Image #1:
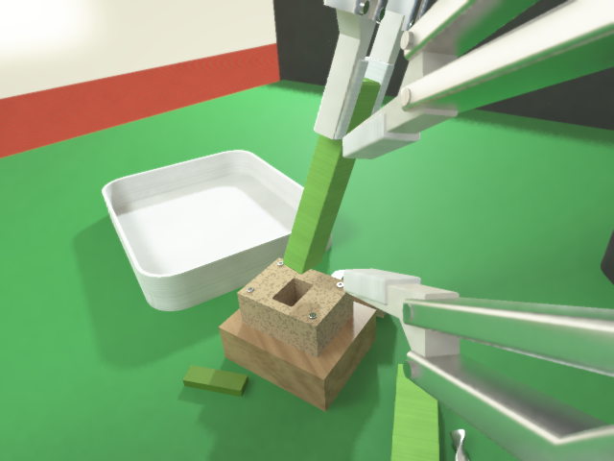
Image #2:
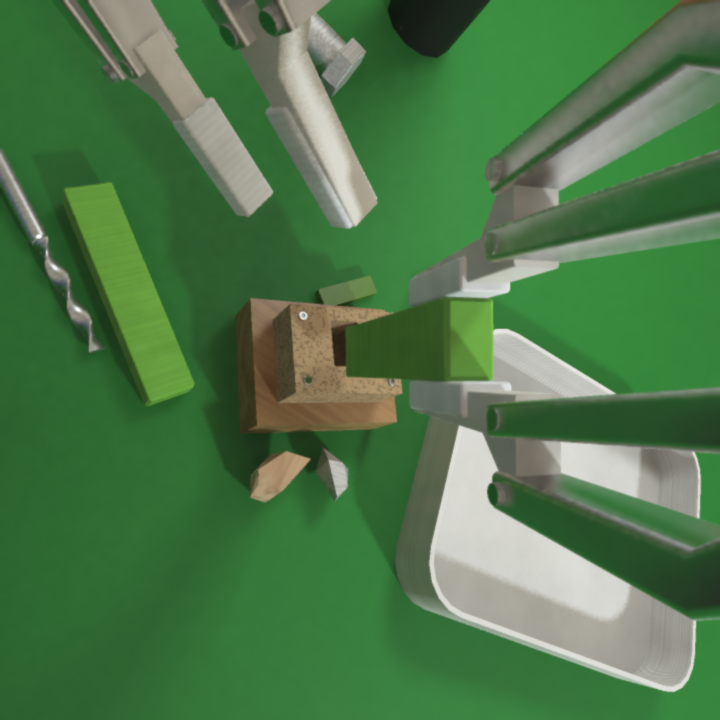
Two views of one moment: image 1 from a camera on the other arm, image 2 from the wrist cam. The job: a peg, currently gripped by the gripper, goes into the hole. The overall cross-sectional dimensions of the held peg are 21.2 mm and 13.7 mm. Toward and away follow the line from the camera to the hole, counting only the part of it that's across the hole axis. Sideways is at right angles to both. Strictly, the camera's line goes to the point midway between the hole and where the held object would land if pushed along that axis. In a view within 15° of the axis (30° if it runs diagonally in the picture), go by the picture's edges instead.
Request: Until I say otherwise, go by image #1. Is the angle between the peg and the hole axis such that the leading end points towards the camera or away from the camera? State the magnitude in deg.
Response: towards, 3°
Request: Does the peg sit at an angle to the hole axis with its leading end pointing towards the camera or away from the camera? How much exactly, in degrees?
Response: towards, 3°
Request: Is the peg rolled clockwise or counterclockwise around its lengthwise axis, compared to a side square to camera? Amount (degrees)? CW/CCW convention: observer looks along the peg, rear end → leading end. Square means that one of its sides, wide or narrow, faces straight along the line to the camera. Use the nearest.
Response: clockwise, 25°
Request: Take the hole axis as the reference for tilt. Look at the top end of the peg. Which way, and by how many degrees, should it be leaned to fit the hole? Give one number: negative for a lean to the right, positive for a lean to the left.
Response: +19°
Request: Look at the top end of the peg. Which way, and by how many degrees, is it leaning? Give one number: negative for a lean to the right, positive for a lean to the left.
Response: -19°
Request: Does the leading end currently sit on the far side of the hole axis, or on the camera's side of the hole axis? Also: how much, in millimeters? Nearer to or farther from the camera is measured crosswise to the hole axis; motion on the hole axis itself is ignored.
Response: far side, 6 mm
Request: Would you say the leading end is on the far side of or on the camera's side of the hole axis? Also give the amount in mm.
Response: far side, 6 mm
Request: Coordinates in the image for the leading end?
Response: (301, 263)
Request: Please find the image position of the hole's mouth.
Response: (293, 291)
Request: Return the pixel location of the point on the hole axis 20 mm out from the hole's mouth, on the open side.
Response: (290, 263)
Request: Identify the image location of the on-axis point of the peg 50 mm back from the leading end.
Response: (327, 183)
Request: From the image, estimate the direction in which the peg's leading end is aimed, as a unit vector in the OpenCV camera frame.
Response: [-0.26, 0.86, 0.44]
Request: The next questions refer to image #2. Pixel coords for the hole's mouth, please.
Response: (346, 343)
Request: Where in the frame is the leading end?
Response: (360, 352)
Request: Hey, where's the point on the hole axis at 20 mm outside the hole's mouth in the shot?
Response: (367, 330)
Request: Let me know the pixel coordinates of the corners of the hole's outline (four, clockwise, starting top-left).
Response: (330, 319), (358, 321), (362, 367), (334, 366)
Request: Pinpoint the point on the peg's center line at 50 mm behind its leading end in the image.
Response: (399, 347)
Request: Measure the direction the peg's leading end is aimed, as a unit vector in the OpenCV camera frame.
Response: [-0.27, 0.01, 0.96]
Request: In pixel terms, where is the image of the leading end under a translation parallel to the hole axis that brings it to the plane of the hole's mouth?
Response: (345, 360)
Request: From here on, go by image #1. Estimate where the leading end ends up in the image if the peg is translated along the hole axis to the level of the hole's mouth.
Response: (303, 284)
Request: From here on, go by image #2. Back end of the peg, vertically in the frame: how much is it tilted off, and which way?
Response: 5°, down
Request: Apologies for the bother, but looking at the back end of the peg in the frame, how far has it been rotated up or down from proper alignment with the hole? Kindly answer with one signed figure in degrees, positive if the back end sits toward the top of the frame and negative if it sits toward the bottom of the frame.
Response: -5°
